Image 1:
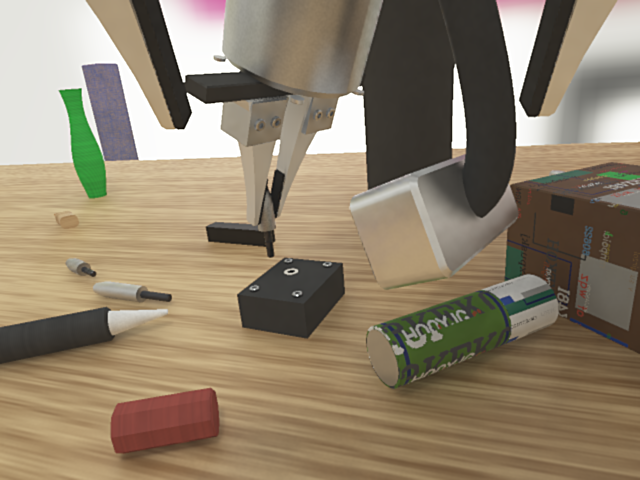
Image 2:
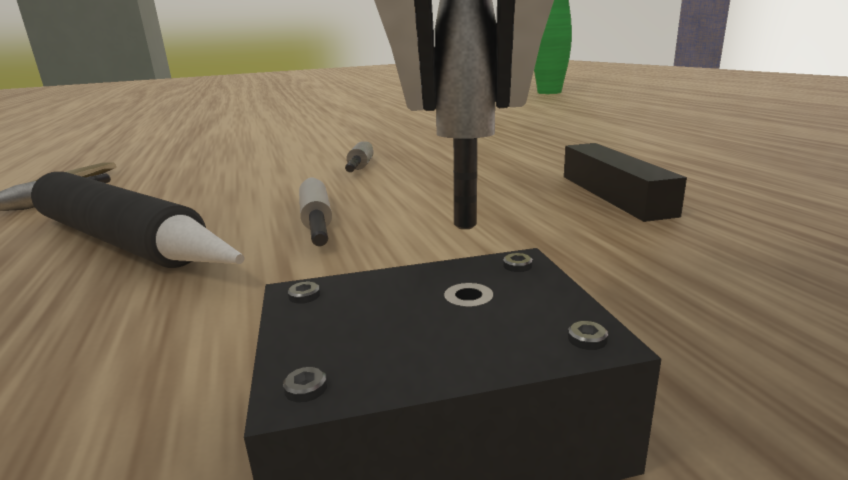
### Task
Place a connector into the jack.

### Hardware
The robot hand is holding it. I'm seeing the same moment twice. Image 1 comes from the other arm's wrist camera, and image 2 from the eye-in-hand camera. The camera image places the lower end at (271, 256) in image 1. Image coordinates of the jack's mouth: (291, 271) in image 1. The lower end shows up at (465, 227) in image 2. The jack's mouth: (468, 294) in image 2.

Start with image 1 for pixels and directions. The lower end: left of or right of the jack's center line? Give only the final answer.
Left
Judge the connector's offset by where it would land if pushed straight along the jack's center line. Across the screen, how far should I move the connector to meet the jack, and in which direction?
8 mm to the right
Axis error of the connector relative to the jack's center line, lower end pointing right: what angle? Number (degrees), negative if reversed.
0
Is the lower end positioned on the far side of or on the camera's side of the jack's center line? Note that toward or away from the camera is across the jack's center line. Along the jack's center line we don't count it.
Far side
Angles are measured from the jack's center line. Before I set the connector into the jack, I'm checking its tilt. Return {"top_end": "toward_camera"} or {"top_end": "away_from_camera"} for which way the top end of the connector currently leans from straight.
{"top_end": "away_from_camera"}
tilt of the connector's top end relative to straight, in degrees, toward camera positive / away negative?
-2°
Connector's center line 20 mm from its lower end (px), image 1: (265, 216)
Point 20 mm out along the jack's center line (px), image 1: (286, 230)
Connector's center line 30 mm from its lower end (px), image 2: (465, 10)
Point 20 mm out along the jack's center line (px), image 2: (466, 145)
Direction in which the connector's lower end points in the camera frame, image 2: [0.02, 0.94, 0.35]
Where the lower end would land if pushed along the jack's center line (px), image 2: (465, 257)
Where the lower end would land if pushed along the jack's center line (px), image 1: (272, 266)
